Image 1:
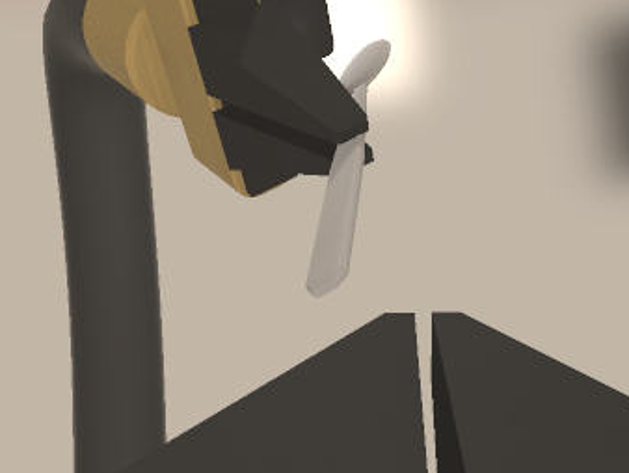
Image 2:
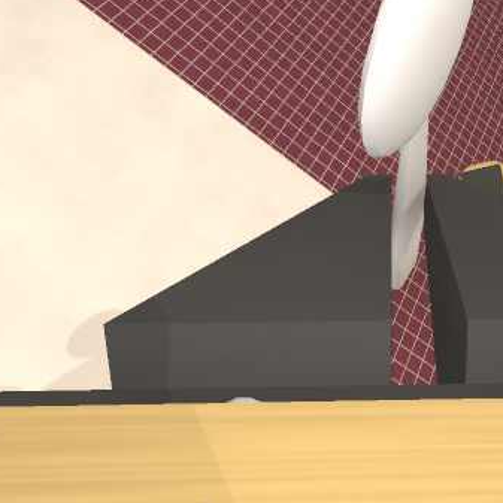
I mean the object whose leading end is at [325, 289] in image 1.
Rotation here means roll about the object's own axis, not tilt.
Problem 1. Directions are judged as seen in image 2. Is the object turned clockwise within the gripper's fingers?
yes
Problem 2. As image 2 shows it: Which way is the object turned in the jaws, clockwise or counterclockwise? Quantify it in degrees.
clockwise, 31°
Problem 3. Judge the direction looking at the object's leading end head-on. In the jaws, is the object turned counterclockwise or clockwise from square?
counterclockwise
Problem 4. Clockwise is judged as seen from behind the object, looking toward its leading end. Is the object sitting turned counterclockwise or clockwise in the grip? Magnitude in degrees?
clockwise, 31°
